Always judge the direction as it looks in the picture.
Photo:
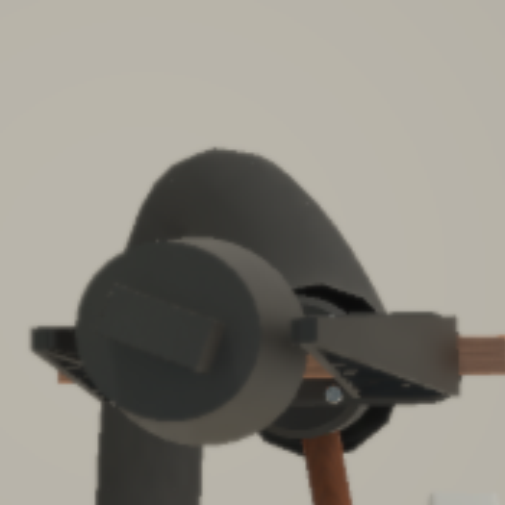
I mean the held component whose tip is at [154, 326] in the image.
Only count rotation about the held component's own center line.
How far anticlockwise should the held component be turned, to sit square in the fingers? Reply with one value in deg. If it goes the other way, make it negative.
21
